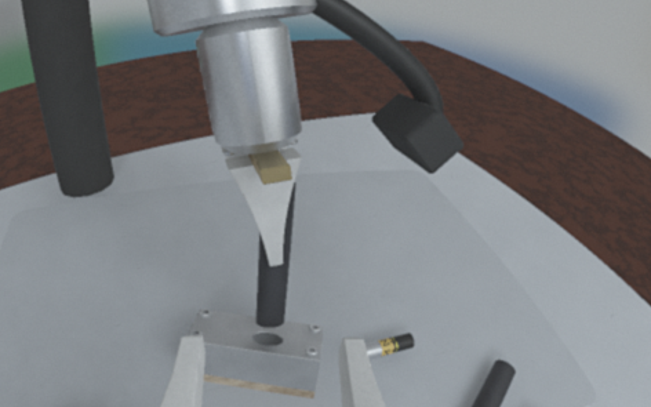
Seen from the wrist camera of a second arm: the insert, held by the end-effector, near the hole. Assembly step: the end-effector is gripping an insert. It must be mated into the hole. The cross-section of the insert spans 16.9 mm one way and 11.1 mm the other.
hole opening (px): (267, 338)
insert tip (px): (270, 322)
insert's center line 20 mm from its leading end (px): (271, 294)
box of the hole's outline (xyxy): [252, 331, 283, 345]
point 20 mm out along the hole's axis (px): (269, 309)
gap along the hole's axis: 5.8 mm
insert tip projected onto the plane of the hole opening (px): (269, 330)
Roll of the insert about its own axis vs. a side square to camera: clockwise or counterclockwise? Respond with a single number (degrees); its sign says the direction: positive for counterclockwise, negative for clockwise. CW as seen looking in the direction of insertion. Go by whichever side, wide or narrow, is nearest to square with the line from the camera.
11
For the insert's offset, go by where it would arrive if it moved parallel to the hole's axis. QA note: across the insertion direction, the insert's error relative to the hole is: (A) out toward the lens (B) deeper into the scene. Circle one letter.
B
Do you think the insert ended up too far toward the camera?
No
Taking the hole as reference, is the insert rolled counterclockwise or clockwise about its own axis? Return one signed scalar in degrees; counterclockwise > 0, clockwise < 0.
18
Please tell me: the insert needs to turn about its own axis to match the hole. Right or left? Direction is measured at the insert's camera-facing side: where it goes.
left
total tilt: 3°
